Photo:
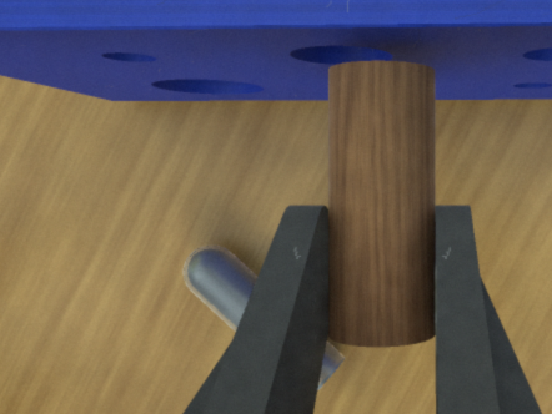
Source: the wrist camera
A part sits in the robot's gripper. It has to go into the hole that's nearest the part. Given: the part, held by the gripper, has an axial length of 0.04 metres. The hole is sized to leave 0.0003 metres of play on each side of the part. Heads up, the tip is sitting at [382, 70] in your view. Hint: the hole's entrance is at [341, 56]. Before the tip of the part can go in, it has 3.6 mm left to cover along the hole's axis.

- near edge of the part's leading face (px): [383, 60]
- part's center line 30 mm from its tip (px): [382, 271]
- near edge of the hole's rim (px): [340, 45]
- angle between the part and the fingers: 59.5°
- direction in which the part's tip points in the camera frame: [0.00, -1.00, 0.00]
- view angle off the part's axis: 80.0°
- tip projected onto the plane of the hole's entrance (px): [382, 47]
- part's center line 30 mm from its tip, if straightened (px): [382, 270]
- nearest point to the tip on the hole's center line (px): [341, 78]

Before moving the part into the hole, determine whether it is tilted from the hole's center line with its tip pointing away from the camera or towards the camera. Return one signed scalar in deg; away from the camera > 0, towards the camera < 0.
0.7

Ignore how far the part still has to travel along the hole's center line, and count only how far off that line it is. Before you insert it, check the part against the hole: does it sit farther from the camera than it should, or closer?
Closer
